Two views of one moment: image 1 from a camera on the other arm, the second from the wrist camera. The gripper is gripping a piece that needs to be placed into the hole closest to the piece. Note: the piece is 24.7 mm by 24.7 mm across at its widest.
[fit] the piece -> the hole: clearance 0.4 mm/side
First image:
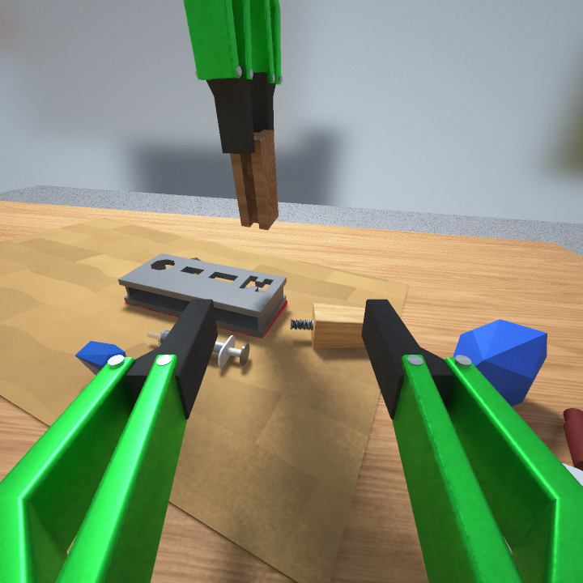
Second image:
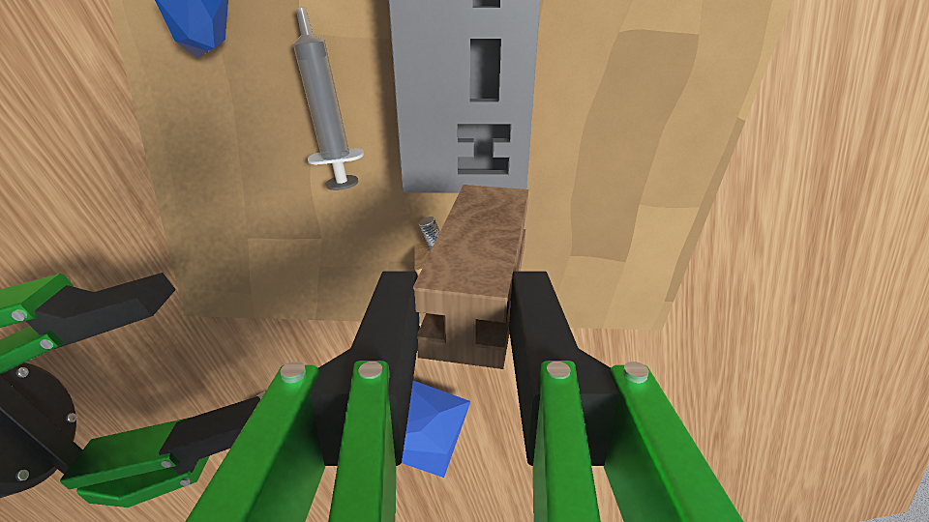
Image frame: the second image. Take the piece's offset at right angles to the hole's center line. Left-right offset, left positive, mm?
-1.9 mm

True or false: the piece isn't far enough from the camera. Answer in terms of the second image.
False

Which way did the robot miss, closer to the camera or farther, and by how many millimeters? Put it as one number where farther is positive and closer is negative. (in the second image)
+5.3 mm

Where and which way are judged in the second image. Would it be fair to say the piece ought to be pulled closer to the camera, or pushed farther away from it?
pulled

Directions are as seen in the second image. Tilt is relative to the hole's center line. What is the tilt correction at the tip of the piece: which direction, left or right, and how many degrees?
Left, 11°

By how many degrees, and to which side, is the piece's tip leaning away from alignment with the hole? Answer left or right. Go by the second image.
11 degrees, right
